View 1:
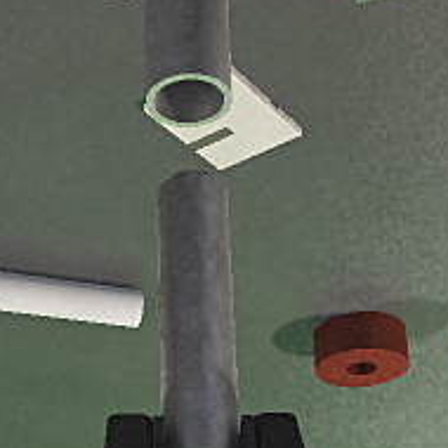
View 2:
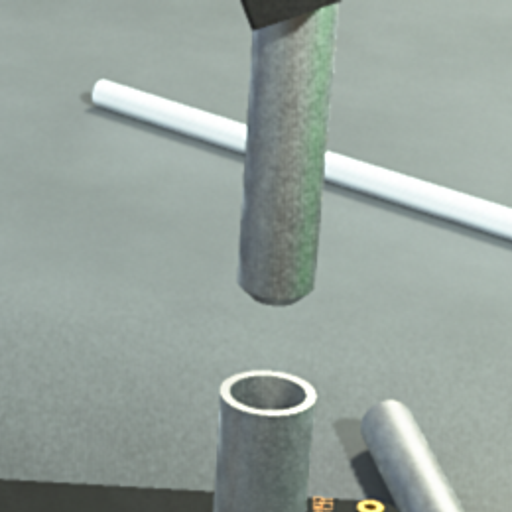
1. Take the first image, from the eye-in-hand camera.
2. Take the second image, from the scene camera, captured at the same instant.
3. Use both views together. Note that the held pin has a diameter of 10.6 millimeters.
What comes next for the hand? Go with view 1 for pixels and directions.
It's lined up and straight, so push it straight in.
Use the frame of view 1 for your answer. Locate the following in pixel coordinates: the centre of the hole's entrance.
(188, 101)
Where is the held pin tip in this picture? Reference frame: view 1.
(191, 182)
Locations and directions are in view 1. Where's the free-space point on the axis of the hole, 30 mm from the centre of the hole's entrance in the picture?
(194, 273)
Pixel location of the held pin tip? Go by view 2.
(275, 295)
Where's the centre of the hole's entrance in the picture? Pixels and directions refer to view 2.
(268, 392)
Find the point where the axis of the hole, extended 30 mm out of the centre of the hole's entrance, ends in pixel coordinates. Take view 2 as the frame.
(283, 187)
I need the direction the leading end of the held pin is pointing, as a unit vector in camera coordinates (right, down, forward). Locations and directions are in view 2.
[-0.07, 0.81, 0.58]
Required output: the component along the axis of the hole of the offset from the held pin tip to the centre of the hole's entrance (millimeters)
14.6
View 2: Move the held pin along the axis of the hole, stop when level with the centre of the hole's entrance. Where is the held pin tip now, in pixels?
(267, 392)
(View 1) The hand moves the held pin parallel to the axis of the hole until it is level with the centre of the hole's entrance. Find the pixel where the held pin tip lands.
(189, 101)
